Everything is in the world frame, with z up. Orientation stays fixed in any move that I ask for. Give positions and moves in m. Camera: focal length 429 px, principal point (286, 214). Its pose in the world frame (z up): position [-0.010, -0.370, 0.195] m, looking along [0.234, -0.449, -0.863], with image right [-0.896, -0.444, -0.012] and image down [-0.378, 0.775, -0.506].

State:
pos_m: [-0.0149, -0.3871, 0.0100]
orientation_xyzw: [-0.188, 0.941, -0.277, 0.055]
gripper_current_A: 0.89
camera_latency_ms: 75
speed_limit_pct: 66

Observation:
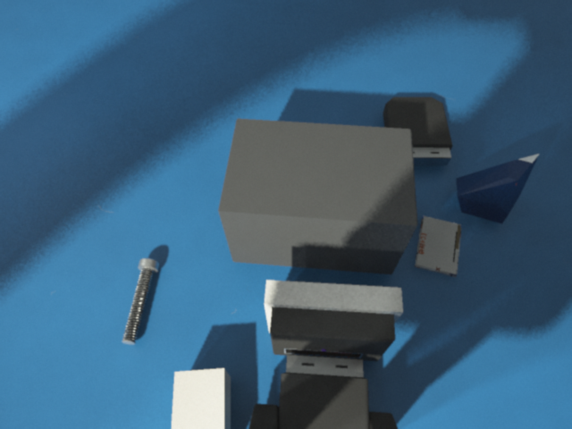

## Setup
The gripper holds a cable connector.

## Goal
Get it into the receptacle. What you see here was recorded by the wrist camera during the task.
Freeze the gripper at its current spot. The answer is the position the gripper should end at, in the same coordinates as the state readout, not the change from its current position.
[-0.0149, -0.3871, 0.0100]
